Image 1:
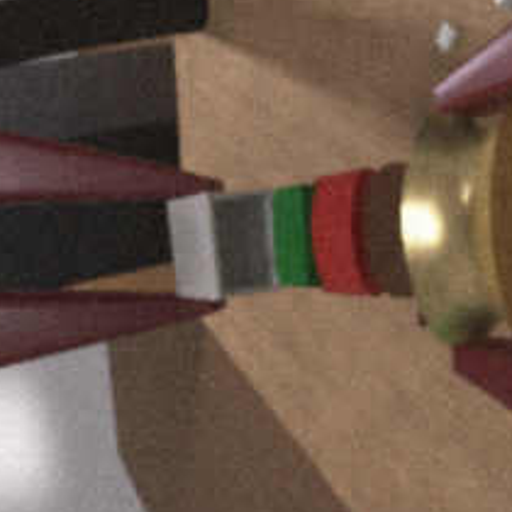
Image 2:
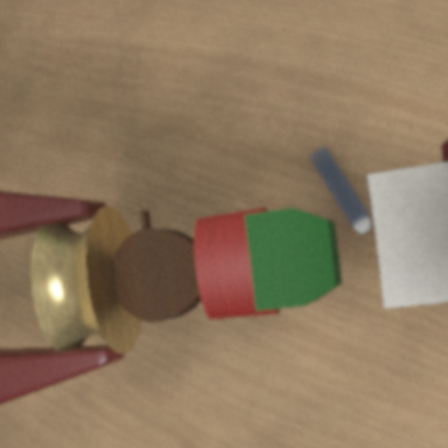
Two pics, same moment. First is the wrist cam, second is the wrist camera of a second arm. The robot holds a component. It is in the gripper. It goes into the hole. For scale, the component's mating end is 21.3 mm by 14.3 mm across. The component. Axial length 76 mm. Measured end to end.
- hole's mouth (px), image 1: x=246, y=242
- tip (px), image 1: x=291, y=236
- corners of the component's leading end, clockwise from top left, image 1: x=271, y=206, x=307, y=205, x=311, y=266, x=275, y=269
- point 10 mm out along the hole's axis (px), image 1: x=268, y=241
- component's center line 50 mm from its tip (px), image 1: x=433, y=229
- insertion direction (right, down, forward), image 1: [-0.30, -0.03, 0.95]
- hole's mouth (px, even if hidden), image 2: x=384, y=243
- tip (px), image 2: x=335, y=252
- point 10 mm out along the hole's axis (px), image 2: x=338, y=249
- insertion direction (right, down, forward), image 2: [0.86, -0.11, -0.50]
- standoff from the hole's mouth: 12.0 mm
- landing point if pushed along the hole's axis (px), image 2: x=387, y=245
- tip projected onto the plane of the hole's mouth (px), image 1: x=264, y=238
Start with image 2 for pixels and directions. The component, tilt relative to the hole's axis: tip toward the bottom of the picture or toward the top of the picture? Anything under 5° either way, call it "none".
none
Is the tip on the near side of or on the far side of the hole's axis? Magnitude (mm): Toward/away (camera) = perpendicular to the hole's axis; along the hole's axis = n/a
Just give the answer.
far side, 5.3 mm
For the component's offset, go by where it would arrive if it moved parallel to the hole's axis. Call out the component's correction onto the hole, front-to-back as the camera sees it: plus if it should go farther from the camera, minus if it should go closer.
-5.3 mm
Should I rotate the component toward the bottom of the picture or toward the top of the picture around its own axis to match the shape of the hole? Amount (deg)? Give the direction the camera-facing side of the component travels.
up, 2.6°
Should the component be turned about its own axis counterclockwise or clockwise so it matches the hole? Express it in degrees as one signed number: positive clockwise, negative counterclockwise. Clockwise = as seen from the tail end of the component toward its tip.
-2.6
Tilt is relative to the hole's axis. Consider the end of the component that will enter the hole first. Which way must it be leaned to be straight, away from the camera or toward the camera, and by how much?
Toward the camera, 3.8°
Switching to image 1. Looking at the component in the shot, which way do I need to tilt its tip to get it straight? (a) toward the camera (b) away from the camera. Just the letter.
a
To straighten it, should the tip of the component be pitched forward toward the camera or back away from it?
The tip should be pitched forward toward the camera.
